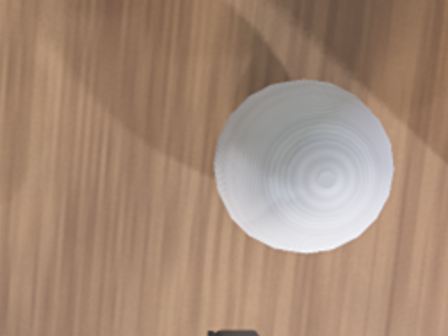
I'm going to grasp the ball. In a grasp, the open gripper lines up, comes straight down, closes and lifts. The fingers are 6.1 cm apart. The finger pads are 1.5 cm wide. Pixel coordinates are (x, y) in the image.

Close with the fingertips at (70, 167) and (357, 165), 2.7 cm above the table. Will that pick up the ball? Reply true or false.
false
